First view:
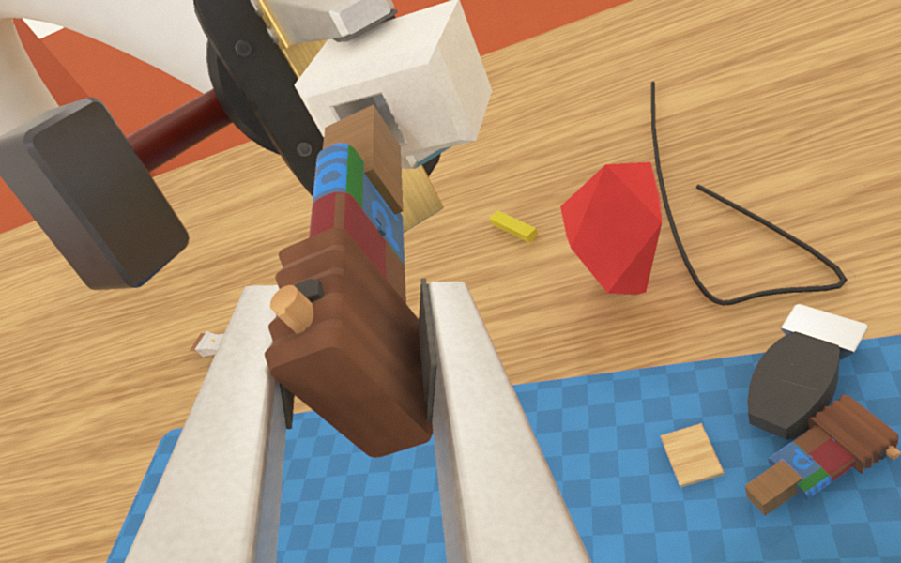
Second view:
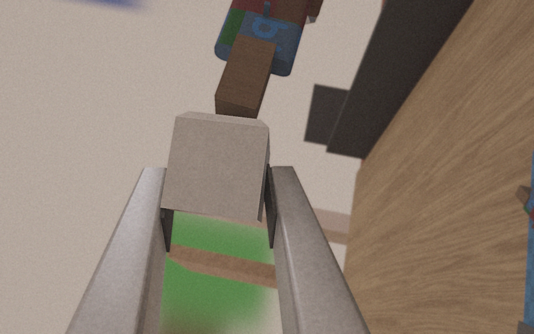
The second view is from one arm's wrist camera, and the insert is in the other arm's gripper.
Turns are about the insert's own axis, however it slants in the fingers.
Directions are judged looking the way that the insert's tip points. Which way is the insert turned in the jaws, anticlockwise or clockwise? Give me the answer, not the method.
Anticlockwise
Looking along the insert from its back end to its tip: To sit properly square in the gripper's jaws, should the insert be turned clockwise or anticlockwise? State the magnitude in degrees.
Clockwise, 30 deg
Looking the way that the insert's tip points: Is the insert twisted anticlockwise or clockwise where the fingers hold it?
Anticlockwise
